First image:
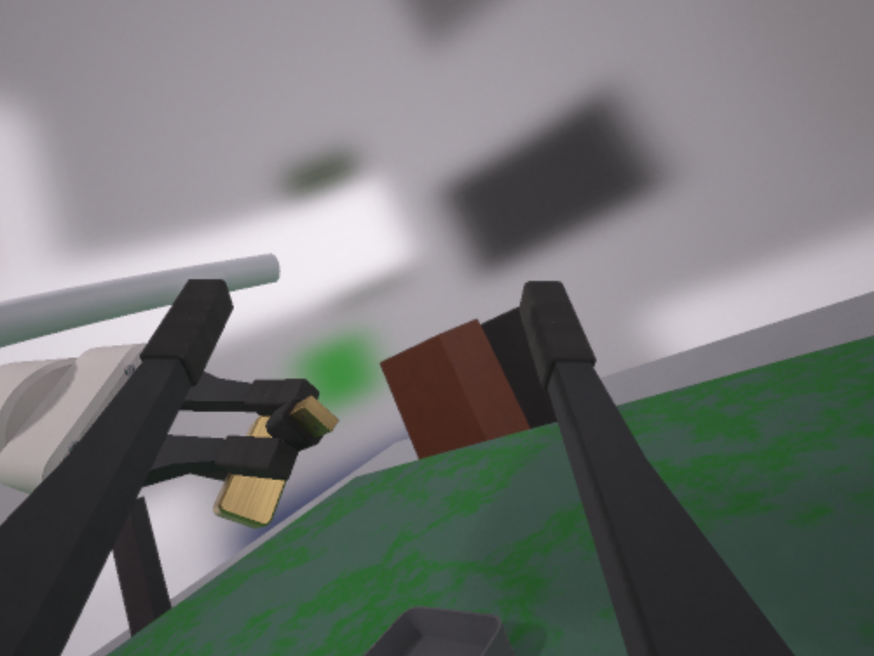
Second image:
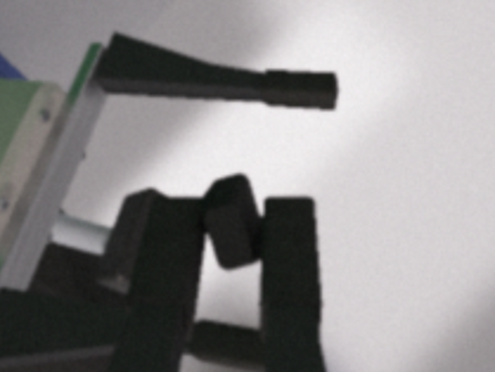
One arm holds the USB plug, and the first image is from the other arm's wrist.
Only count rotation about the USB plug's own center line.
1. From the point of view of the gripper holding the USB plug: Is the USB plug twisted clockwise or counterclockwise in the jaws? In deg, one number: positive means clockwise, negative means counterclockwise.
-16
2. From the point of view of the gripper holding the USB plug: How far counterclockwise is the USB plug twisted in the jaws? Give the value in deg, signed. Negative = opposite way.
+16
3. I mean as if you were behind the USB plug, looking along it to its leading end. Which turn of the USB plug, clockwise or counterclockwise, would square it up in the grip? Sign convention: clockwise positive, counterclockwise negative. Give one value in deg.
+16
